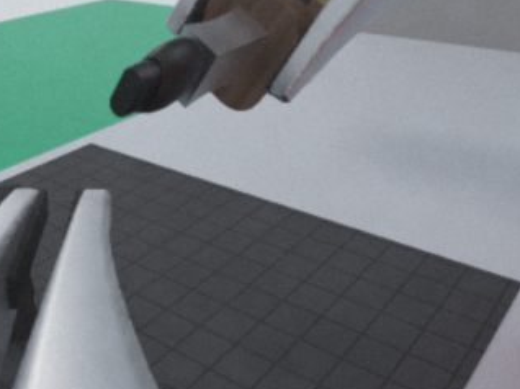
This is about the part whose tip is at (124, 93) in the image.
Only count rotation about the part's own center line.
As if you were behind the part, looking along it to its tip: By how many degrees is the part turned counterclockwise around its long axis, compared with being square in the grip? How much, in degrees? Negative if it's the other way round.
13.6
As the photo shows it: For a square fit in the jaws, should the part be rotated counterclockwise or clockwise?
counterclockwise
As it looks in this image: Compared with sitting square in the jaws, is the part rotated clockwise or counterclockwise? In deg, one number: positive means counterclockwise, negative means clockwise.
-13.6
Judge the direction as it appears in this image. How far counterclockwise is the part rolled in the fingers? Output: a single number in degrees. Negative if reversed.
-13.6
